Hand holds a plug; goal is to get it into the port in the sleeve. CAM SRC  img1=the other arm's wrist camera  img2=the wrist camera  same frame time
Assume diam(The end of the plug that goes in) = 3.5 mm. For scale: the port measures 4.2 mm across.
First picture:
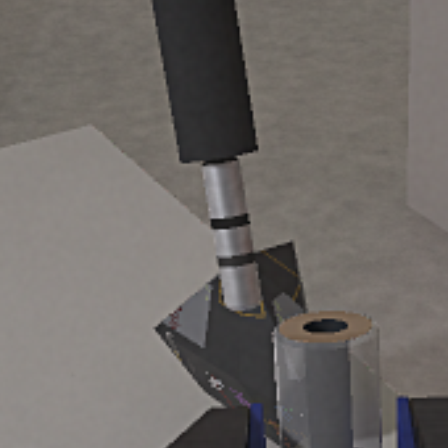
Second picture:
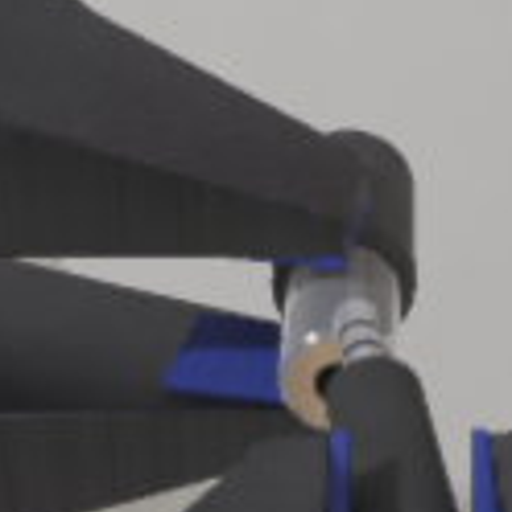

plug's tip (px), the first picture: (244, 307)
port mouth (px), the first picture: (325, 326)
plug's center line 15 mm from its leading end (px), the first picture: (217, 145)
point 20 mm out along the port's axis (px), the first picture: (315, 106)
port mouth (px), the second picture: (338, 383)
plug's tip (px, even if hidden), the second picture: (354, 316)
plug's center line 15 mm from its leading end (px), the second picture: (376, 405)
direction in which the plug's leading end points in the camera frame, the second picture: [-0.11, -0.50, 0.86]
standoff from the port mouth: 2 mm
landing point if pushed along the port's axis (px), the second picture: (355, 304)
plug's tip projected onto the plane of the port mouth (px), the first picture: (245, 326)

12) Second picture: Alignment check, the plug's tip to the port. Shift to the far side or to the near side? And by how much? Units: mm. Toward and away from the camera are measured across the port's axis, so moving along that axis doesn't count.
8 mm to the far side

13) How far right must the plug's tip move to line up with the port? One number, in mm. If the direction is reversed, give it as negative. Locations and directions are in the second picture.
-1

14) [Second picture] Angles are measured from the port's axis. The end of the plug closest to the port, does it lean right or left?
It leans left.

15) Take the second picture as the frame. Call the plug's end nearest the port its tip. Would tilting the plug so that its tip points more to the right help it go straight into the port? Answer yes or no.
yes

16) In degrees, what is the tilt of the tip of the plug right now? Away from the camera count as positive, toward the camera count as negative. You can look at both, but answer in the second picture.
+6°

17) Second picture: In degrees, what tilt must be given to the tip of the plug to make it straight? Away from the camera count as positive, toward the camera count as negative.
-6°

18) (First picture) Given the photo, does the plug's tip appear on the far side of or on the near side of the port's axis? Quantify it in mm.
2 mm to the far side

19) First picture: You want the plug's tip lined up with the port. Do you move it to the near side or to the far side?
near side
